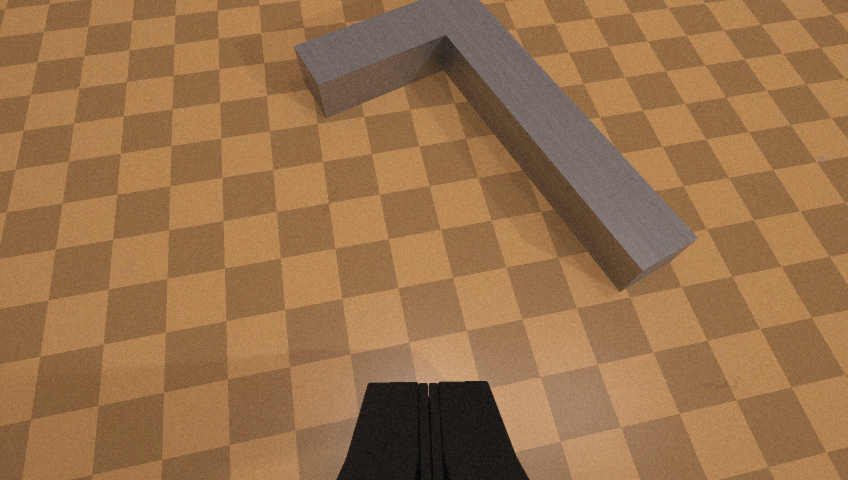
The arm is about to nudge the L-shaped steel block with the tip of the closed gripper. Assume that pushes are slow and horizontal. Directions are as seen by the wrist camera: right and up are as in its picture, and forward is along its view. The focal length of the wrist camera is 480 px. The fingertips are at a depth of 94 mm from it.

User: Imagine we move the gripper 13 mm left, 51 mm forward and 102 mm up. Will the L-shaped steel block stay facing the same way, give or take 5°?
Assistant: No.

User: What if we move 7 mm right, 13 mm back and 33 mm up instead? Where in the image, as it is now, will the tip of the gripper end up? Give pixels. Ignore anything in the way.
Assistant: [467, 228]

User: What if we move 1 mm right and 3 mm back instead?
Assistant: [433, 405]

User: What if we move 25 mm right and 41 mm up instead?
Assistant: [556, 193]
